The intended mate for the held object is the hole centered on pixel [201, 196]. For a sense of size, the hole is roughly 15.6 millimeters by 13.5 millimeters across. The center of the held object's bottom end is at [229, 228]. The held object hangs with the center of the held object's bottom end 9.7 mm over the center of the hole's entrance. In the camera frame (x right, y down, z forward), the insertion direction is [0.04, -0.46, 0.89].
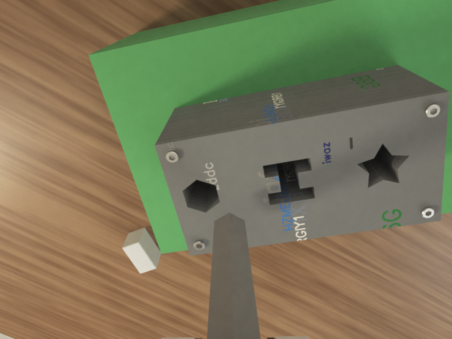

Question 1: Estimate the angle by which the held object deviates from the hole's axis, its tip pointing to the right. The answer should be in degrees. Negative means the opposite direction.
-1
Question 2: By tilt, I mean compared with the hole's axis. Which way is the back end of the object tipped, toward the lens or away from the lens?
Toward the lens
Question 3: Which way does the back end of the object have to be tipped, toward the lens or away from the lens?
Away from the lens
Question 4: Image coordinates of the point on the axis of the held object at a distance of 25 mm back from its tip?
[230, 262]
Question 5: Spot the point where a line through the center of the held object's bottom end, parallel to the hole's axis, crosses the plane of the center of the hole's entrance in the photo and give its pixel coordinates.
[230, 214]
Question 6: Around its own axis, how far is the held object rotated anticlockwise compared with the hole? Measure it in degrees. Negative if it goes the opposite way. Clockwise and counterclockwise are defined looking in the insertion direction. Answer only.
-10
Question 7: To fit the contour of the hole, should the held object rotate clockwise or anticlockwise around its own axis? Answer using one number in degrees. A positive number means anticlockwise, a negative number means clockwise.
+10
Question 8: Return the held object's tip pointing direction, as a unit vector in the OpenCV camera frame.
[-0.01, -0.27, 0.96]
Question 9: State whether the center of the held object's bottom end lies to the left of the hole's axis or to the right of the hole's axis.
right
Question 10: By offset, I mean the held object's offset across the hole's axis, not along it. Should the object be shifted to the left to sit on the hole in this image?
Yes
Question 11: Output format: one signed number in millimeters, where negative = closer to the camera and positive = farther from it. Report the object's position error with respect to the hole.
6.9
